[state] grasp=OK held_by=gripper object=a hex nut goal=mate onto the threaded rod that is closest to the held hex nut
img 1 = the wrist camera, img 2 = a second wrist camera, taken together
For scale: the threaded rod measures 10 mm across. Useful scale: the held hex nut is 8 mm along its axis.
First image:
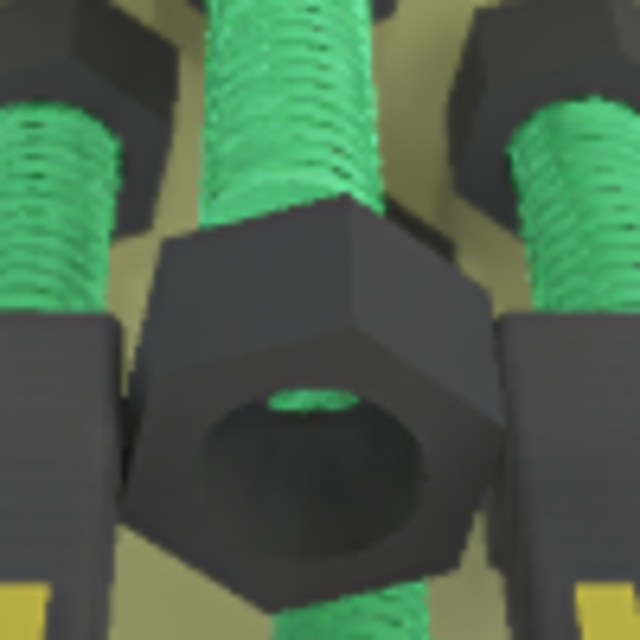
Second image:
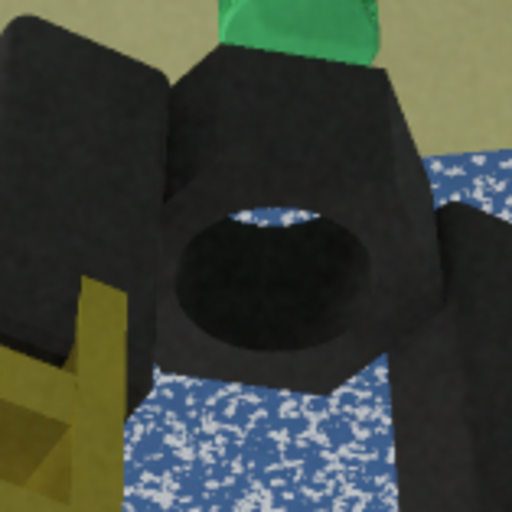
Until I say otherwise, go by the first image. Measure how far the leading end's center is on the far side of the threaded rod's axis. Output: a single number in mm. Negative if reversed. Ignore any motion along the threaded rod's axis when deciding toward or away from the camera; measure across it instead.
-2

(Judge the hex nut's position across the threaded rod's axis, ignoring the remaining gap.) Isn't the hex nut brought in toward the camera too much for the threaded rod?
Yes

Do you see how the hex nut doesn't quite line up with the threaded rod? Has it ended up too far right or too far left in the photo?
It's ended up too far right.

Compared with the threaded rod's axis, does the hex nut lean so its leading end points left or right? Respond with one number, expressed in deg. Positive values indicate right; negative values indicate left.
0.0

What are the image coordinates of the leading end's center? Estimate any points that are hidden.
(306, 331)

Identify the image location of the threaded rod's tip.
(290, 247)

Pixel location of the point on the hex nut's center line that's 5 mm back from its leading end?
(308, 414)

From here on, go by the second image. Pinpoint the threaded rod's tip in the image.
(299, 43)

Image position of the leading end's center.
(273, 157)

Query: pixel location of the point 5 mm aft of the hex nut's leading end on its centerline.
(274, 228)

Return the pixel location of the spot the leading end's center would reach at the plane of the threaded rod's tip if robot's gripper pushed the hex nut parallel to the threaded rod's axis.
(271, 60)

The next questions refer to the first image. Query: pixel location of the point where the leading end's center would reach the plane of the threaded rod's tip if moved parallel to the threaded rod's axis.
(304, 218)
